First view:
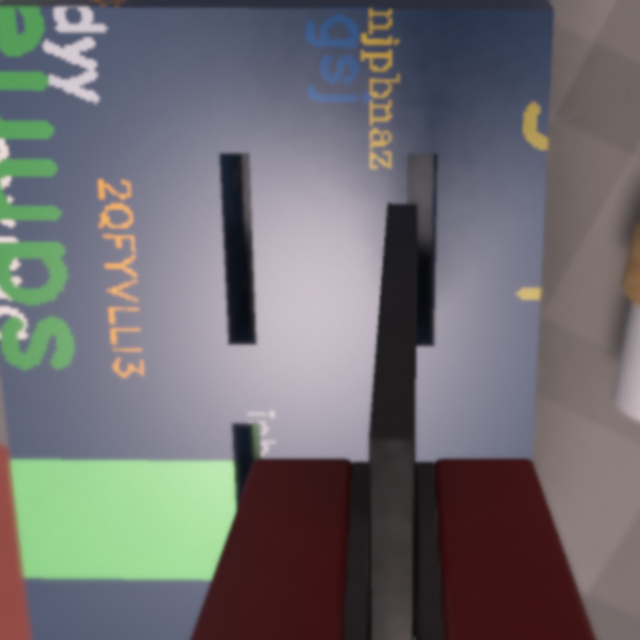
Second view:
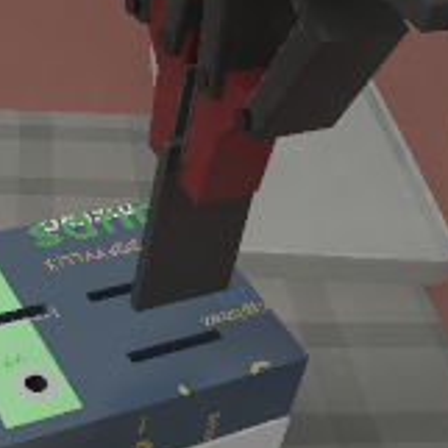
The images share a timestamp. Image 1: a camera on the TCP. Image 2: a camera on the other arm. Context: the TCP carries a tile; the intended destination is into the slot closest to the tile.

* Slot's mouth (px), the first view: [421, 252]
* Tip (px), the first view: [402, 309]
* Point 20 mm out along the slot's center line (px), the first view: [423, 325]
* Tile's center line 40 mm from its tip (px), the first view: [394, 521]
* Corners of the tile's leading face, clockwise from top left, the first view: [387, 202], [417, 202], [416, 410], [387, 410]
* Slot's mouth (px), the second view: [175, 345]
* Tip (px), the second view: [179, 297]
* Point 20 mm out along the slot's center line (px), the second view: [189, 288]
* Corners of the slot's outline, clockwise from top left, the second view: [125, 353], [216, 328], [223, 338], [132, 363]
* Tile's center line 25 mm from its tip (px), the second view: [198, 218]
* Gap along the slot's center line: 15.2 mm
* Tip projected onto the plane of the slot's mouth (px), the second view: [169, 340]
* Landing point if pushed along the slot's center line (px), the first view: [402, 256]
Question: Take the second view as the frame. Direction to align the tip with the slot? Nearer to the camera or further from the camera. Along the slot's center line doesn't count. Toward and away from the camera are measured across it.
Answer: Nearer
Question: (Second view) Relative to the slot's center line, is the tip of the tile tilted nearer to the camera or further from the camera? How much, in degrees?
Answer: Nearer, 1°
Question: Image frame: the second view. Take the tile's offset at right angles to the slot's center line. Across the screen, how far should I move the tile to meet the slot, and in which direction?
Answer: 1.9 mm to the right
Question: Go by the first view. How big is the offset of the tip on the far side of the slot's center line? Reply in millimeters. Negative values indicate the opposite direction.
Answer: 0.4
